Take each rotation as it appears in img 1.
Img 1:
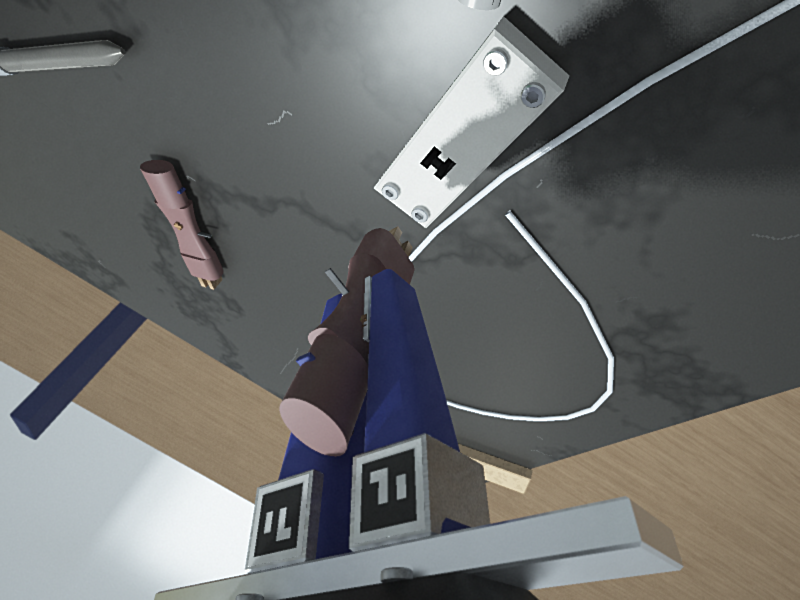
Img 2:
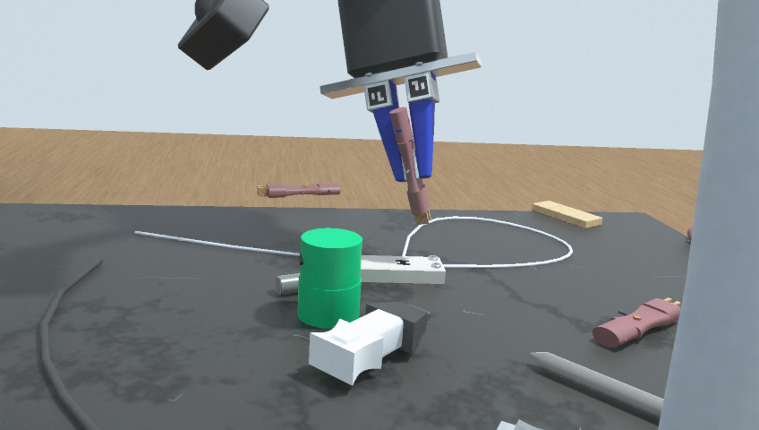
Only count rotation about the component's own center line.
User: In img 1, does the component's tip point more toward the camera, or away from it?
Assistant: Away
